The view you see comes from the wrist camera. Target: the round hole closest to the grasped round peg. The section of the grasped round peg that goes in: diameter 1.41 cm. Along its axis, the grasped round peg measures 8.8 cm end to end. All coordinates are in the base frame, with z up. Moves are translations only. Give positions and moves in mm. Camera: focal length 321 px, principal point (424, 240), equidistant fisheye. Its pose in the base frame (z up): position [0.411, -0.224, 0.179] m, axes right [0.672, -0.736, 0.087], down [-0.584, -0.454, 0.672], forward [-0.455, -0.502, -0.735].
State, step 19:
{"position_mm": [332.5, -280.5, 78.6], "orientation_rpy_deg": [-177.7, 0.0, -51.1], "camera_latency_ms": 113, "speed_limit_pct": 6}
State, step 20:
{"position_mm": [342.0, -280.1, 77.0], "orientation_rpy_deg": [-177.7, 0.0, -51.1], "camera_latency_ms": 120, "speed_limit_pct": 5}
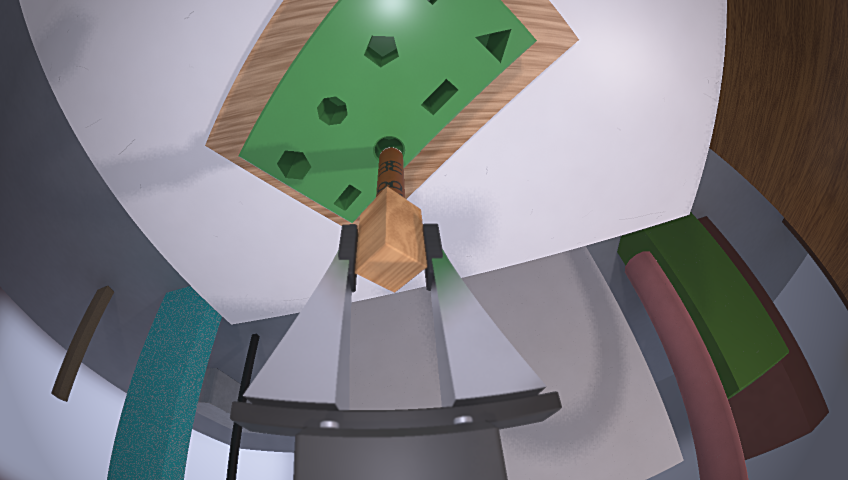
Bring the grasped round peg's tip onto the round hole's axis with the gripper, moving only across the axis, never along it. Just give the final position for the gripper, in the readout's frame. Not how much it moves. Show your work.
Now at [342.0, -280.1, 77.0]
Move by [2.1, 3.3, 0.0]
x: 342.0 + 2.1 = 344.1
y: -280.1 + 3.3 = -276.8
z: 77.0 + 0.0 = 77.0
Answer: [344.1, -276.8, 77.0]
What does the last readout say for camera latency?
120 ms
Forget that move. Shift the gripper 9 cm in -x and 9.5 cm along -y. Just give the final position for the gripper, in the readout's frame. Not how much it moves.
[252.0, -375.1, 77.0]
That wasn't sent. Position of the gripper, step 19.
[332.5, -280.5, 78.6]
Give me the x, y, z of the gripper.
[342.0, -280.1, 77.0]
